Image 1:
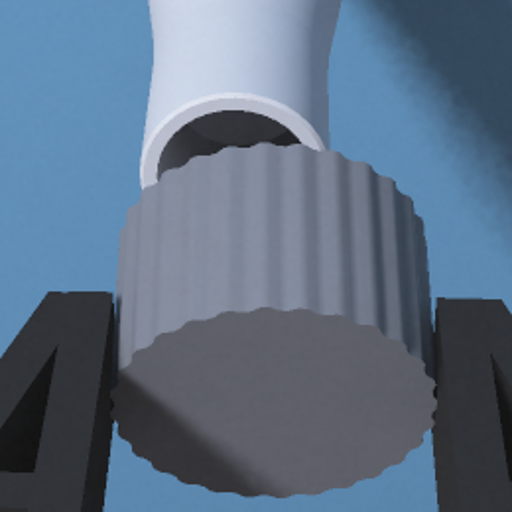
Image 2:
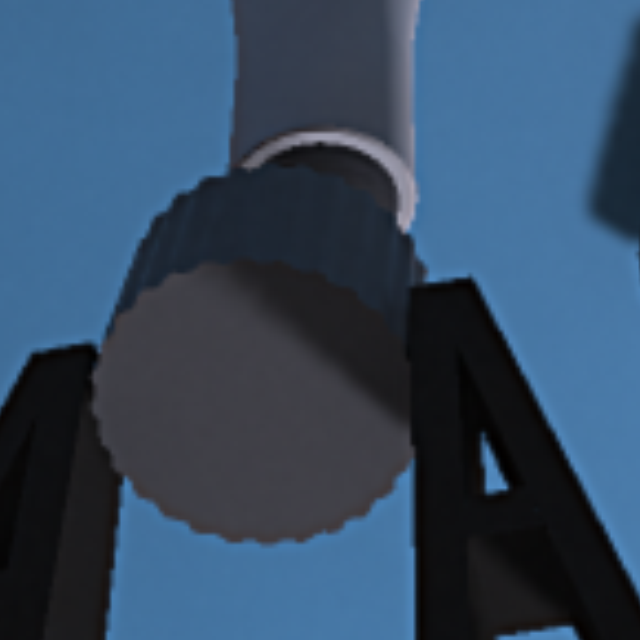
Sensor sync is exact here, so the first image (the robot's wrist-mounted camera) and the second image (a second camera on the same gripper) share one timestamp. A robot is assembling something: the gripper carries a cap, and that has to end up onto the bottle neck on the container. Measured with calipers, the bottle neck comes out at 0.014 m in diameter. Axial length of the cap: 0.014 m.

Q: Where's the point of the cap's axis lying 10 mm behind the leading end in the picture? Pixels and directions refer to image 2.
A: (262, 376)
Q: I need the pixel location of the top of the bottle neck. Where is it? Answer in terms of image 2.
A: (321, 202)
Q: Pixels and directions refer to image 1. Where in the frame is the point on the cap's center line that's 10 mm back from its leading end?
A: (273, 365)
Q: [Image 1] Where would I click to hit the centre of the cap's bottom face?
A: (272, 249)
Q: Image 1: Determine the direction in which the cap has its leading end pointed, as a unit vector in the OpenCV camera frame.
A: [0.00, -0.79, 0.61]
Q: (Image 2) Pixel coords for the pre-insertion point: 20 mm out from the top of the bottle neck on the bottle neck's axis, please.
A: (317, 405)
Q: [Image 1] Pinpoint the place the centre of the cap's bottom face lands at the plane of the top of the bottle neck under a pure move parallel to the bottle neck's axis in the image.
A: (274, 176)
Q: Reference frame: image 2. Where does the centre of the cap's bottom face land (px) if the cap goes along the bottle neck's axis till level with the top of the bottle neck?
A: (284, 211)
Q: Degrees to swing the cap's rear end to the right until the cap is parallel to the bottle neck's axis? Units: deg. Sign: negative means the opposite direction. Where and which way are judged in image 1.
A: -1
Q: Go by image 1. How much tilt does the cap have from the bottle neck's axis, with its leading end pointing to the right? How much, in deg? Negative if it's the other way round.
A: -1
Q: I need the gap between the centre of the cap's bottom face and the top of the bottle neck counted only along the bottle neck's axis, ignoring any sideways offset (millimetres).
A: 9.3 mm
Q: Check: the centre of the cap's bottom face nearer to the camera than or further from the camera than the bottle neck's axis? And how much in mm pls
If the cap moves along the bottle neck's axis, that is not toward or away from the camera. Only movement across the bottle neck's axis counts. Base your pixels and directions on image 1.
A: nearer, 0.3 mm
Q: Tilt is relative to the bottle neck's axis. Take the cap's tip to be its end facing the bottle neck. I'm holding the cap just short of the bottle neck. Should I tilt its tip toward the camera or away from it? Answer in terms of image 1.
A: Away from the camera.
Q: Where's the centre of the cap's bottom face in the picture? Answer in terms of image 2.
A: (280, 300)
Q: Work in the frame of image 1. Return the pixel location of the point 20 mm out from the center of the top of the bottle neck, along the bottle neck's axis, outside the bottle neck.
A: (226, 345)
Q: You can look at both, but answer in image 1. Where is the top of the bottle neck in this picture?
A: (235, 178)
